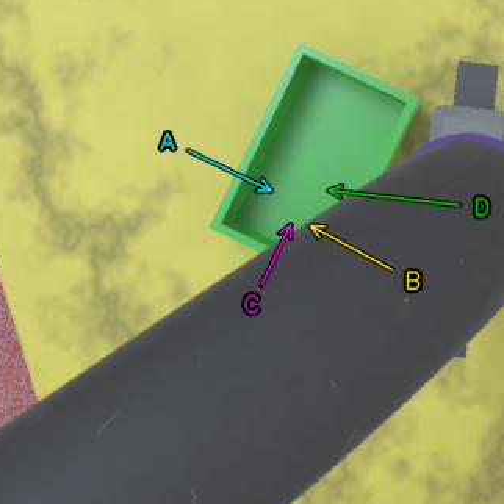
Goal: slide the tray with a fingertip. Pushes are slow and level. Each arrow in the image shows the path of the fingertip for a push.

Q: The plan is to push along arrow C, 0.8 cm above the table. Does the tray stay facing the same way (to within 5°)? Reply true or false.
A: true

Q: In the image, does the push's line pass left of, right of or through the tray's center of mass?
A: Through it

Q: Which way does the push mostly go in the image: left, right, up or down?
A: up

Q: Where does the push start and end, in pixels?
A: From (261, 285) to (290, 224)
